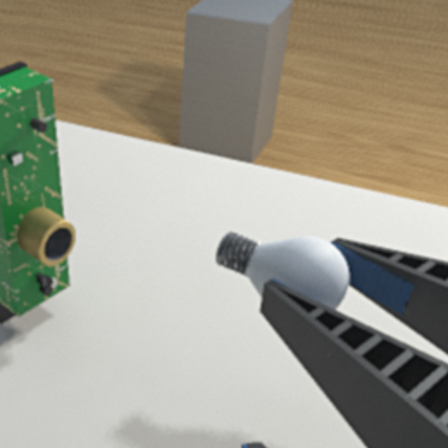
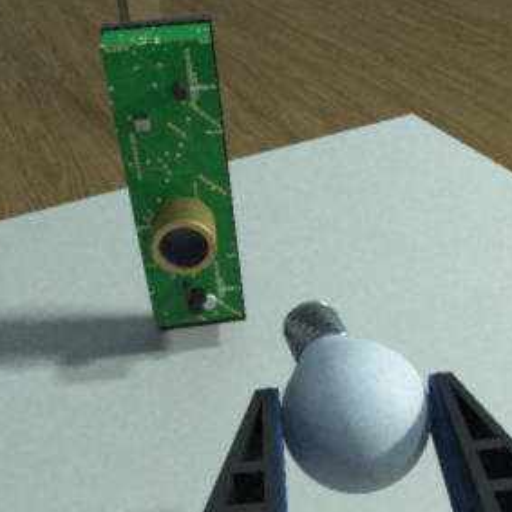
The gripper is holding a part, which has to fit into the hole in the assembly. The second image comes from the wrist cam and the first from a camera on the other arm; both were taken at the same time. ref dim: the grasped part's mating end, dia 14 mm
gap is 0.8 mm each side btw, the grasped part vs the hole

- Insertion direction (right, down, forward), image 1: [-0.68, -0.49, 0.54]
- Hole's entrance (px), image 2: (183, 248)
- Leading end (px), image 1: (223, 247)
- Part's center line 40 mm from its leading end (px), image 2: (369, 443)

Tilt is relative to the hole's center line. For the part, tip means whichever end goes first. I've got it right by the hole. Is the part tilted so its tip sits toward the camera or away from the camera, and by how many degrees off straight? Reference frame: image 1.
Tip toward the camera, 6°

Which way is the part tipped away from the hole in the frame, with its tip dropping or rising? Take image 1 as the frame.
dropping

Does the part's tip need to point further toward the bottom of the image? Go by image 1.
No
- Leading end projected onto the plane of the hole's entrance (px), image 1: (111, 187)
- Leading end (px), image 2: (309, 322)
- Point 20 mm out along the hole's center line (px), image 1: (90, 265)

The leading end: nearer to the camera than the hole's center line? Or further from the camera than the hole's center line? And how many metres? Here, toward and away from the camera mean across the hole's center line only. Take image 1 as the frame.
Further, 0.0118 m

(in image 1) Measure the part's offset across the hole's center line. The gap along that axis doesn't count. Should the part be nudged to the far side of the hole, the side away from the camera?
No
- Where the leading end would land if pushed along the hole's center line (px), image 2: (279, 199)
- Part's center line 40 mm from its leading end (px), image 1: (323, 288)
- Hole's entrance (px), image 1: (58, 244)
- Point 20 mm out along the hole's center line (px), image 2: (184, 285)
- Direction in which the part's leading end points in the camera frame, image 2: [-0.31, -0.52, 0.80]

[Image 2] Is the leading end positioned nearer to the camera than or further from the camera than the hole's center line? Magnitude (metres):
Nearer, 0.0135 m

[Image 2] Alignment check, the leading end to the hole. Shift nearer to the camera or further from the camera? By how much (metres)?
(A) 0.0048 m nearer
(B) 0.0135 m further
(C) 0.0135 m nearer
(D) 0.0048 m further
B
